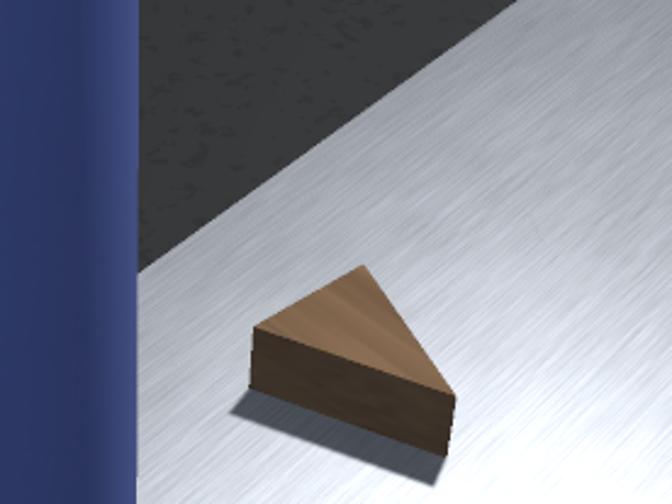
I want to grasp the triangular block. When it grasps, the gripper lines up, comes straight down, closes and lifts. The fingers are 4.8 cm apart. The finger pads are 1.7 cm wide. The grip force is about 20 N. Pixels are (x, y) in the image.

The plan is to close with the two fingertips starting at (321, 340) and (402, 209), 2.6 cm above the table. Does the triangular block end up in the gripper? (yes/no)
no
